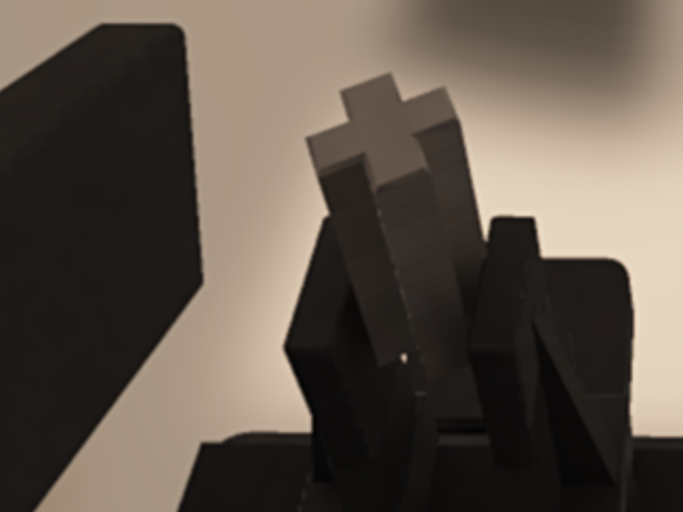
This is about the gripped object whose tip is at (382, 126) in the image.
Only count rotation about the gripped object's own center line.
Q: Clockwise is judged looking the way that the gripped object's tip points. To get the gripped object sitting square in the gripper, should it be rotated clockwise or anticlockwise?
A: anticlockwise
